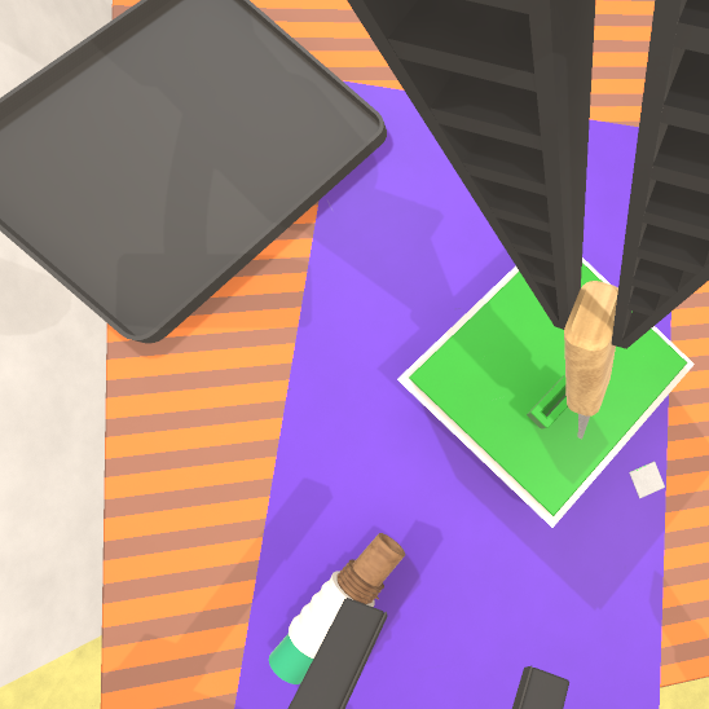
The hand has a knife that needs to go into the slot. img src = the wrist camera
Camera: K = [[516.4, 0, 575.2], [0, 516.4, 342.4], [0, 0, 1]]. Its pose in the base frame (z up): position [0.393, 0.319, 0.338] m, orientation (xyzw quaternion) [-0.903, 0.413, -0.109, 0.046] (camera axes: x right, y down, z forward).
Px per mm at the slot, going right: 2.1

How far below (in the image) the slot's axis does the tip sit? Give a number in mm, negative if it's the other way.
11.8
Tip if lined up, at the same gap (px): (560, 398)

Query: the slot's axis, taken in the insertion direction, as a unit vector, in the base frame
[0.00, 0.00, -1.00]

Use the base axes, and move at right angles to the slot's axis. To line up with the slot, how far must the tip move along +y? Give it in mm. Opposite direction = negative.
16.8
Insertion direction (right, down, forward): [-0.16, 0.17, 0.97]

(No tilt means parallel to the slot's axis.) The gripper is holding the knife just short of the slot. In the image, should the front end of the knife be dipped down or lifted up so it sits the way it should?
up

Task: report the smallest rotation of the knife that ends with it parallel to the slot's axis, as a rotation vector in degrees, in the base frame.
[17, -7, 0]
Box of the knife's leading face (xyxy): [580, 409, 592, 439]

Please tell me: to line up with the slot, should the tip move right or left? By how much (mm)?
12.0 mm left

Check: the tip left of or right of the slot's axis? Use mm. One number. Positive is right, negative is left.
12.0

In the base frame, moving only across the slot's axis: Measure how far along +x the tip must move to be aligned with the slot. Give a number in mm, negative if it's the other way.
1.3
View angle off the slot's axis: 8°
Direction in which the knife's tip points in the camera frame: [0.00, 0.44, 0.90]

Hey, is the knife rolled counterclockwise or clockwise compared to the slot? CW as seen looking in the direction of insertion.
Counterclockwise

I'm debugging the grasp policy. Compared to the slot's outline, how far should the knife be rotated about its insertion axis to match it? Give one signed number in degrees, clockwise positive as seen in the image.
22°
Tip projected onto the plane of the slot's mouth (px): (584, 424)
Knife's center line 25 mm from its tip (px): (587, 406)
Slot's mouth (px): (559, 398)
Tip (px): (586, 424)

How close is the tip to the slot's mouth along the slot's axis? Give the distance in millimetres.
Unclear from nearly end-on: about 0 to 16 mm. A side view would help.

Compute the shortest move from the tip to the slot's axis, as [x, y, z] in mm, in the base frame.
[1.3, 16.8, 0.0]

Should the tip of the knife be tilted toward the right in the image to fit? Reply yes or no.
no

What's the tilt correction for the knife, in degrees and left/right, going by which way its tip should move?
9° left
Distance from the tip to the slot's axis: 16.8 mm
